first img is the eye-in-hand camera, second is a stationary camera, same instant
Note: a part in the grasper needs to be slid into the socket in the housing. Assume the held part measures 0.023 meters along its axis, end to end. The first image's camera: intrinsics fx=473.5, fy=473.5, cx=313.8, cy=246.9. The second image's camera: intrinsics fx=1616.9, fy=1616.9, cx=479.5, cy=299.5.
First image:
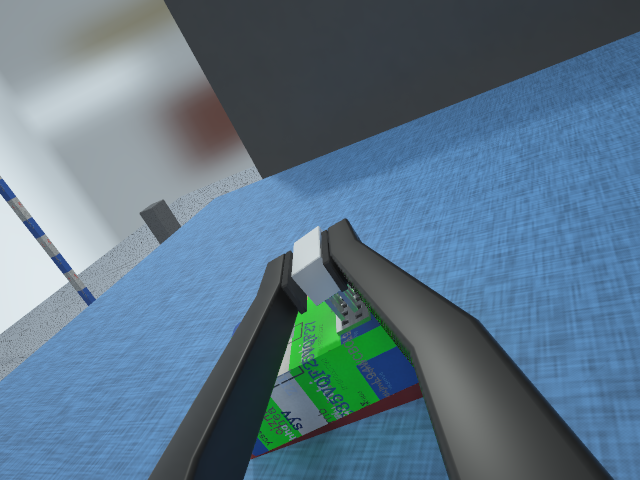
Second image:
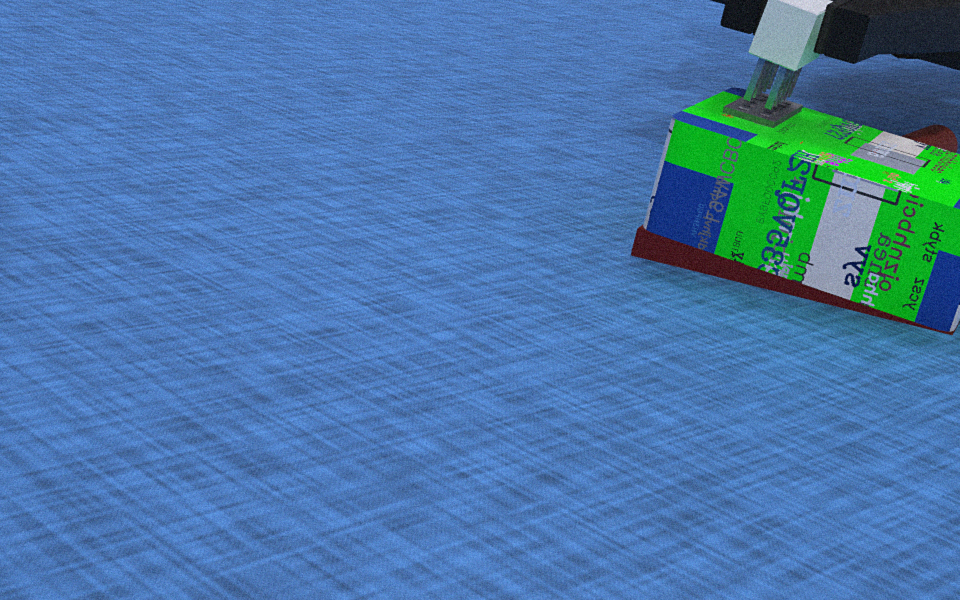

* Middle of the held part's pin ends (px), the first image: (347, 299)
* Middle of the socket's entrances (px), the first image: (350, 303)
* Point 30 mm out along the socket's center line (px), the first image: (304, 233)
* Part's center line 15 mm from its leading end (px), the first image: (321, 267)
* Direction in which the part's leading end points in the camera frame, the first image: [0.60, 0.73, 0.32]
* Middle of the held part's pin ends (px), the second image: (767, 97)
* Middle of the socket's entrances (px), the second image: (764, 105)
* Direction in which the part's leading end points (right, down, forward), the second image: [-0.30, 0.88, 0.37]
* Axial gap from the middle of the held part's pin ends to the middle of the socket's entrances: 1.9 mm
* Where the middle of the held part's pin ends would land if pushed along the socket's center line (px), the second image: (765, 105)
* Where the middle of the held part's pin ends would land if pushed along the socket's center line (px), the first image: (350, 303)

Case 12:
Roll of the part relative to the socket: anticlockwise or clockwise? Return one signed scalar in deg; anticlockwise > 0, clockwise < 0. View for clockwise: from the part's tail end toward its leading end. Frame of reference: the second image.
2

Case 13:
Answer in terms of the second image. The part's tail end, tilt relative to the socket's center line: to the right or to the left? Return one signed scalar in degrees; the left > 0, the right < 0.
-5

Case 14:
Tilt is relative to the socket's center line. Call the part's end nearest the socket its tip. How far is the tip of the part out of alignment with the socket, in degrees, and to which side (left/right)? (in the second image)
5 degrees, left

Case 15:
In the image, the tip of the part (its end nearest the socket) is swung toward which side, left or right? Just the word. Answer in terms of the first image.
right

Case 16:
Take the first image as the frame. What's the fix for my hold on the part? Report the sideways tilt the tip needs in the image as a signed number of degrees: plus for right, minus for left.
-5°
